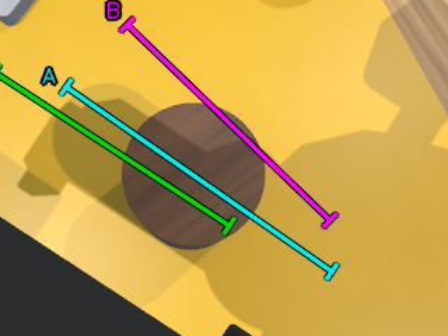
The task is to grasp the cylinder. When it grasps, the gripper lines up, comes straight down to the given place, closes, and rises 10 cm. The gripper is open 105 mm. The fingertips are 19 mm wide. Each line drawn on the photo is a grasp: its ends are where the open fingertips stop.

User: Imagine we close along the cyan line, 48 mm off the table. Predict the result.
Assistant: It's held firmly, and lifts cleanly.
